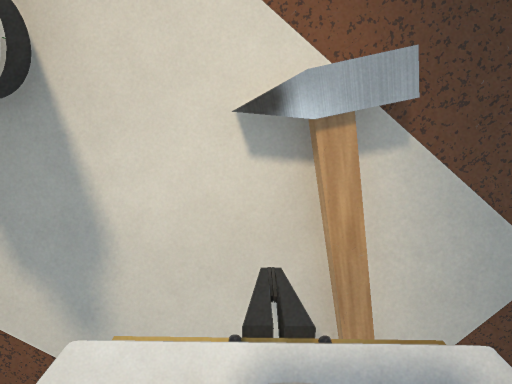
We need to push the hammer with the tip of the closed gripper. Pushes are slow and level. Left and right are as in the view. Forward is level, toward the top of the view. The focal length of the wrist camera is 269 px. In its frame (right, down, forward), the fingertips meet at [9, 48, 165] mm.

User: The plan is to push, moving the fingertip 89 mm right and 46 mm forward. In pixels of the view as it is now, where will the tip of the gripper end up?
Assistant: [430, 199]

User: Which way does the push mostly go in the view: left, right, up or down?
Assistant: right

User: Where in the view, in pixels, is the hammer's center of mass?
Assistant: [336, 116]

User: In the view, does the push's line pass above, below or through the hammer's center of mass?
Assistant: Below it

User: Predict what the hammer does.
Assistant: It slides, and turns counterclockwise by about 45° (seen from above).
